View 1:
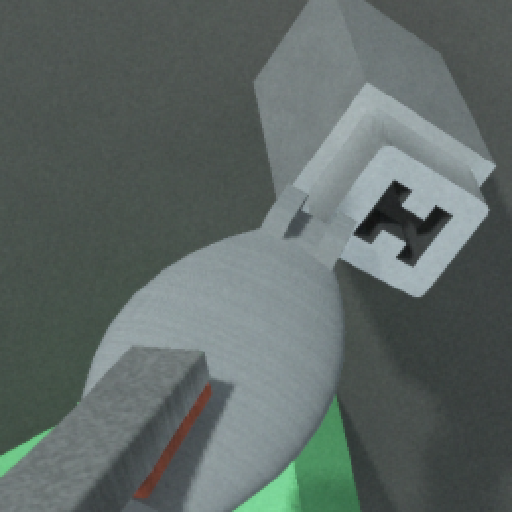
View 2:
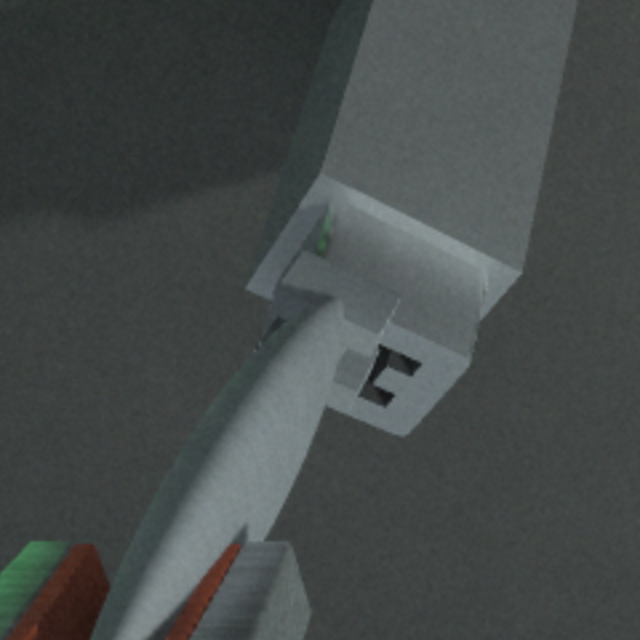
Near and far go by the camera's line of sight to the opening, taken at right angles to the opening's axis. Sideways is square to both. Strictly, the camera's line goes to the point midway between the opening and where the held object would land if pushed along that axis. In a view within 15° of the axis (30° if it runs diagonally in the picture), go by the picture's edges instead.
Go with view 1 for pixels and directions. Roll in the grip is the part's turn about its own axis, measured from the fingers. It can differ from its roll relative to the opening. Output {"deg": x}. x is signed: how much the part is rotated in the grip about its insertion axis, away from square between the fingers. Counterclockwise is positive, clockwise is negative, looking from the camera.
{"deg": -29}
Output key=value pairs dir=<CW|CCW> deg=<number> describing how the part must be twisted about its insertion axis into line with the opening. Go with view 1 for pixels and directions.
dir=CW deg=10
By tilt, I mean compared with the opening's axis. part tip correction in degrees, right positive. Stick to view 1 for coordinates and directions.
-21
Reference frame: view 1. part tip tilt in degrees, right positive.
21
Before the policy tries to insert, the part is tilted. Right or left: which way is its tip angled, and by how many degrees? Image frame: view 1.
Right, 21 degrees
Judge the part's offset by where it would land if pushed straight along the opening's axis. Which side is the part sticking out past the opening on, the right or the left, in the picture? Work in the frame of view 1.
left
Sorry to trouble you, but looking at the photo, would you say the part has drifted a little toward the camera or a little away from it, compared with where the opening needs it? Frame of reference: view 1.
toward
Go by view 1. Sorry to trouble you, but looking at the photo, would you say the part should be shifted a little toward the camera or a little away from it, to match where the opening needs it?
away
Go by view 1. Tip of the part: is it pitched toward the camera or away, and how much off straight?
Away, 5°
